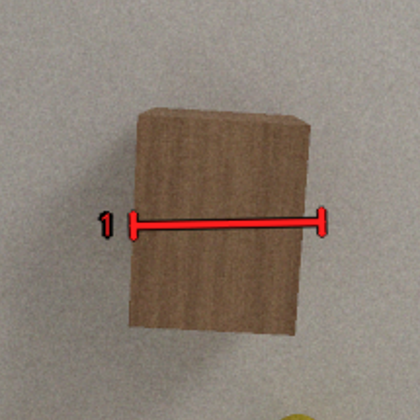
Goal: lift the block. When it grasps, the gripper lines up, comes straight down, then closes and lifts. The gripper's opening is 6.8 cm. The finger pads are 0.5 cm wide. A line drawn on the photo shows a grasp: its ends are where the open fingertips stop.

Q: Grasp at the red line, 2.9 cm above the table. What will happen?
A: It's held firmly, and lifts cleanly.
